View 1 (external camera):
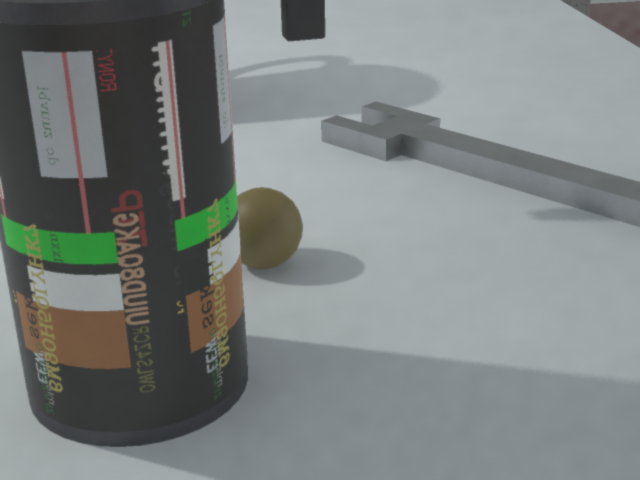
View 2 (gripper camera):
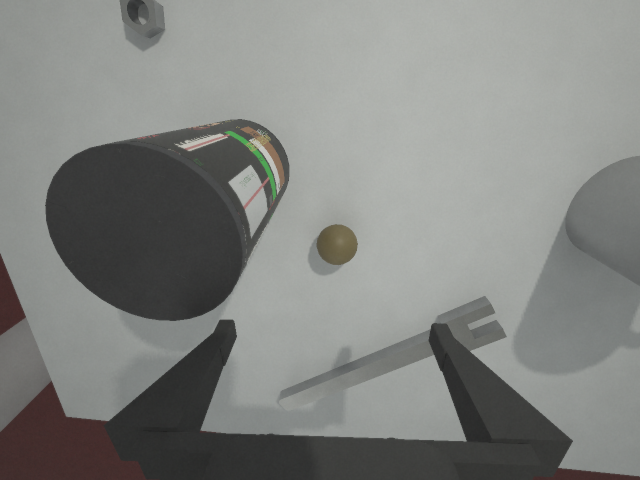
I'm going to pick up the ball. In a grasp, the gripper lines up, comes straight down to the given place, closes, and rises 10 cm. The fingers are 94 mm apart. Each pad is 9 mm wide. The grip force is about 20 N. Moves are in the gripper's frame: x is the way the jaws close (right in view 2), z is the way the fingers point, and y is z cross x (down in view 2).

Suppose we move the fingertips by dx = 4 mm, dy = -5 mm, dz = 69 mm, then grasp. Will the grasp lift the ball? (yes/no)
no

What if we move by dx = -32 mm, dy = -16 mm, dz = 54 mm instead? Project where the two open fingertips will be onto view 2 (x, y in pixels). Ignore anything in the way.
[208, 248] and [356, 249]

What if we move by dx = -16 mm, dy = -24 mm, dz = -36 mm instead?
[153, 344] and [424, 350]

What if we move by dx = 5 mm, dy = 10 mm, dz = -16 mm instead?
[239, 368] and [448, 373]

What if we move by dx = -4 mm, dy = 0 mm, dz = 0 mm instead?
[228, 328] and [421, 332]
